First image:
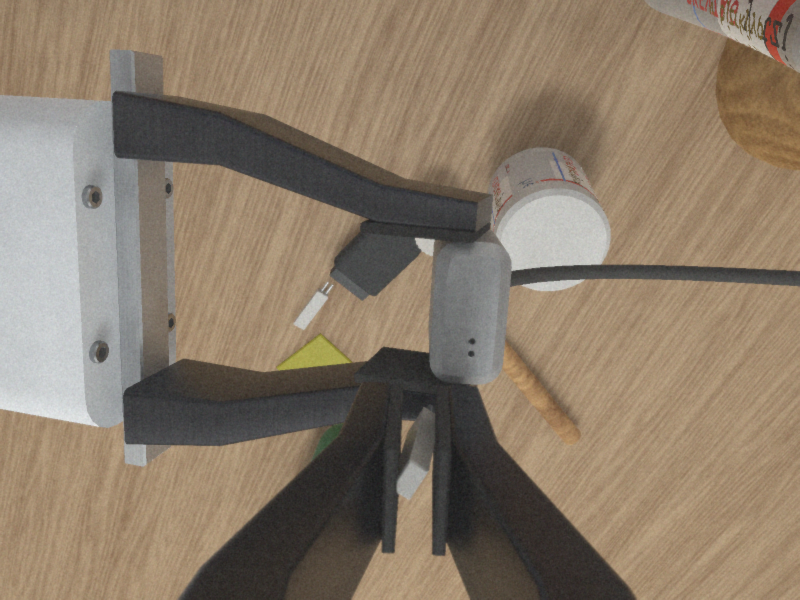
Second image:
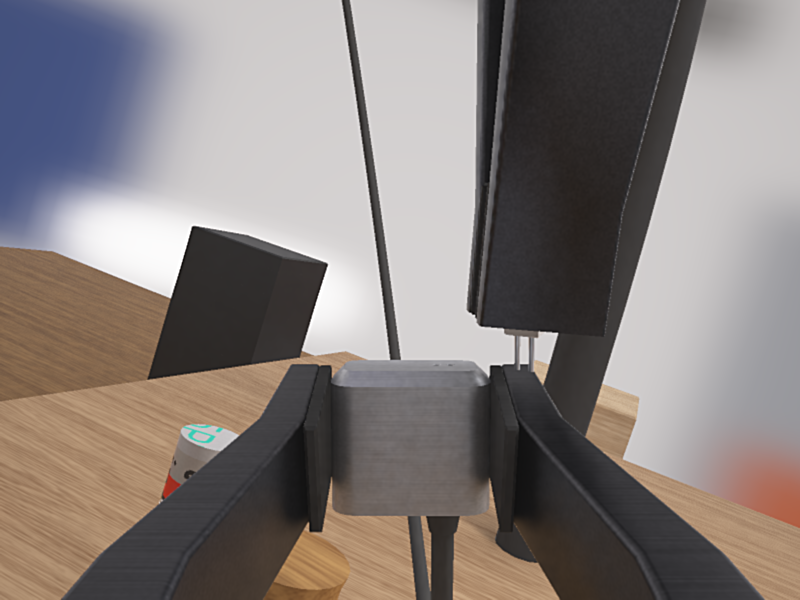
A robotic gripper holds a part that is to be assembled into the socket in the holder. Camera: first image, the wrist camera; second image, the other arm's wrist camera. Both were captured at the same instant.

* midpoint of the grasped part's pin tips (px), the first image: (426, 411)
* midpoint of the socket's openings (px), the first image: (471, 347)
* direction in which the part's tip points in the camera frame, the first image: [0.12, -0.20, 0.97]
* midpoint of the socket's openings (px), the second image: (443, 364)
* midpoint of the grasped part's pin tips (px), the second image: (524, 370)
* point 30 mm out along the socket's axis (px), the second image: (444, 200)
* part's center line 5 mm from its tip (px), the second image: (524, 342)
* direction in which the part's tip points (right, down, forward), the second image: [0.02, 0.98, 0.20]
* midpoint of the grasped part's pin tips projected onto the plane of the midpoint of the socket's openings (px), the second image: (524, 373)
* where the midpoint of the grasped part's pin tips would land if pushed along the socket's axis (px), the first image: (426, 410)

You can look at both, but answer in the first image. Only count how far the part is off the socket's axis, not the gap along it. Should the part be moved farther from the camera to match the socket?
No

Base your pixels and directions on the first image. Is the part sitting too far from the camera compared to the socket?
Yes

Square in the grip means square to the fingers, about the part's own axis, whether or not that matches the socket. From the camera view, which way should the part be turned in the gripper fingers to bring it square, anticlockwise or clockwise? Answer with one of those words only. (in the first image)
anticlockwise

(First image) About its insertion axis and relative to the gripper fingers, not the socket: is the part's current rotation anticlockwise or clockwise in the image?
clockwise

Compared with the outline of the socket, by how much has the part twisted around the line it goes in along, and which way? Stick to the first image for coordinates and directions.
Clockwise, 28°.

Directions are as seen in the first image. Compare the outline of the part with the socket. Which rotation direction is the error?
Clockwise

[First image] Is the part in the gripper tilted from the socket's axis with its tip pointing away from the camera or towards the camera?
away

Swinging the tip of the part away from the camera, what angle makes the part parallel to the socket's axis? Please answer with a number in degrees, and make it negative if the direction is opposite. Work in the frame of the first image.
-2

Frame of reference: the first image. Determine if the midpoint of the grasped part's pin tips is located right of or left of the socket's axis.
left

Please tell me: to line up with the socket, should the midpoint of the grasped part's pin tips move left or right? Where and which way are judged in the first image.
right

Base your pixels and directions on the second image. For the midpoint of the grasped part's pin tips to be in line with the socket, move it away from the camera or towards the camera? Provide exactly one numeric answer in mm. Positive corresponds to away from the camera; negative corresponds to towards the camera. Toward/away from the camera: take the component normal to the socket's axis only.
+6.4

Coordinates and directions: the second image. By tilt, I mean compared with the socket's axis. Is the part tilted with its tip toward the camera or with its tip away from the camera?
It's tilted 6° with its tip away from the camera.

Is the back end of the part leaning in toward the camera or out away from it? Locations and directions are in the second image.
toward
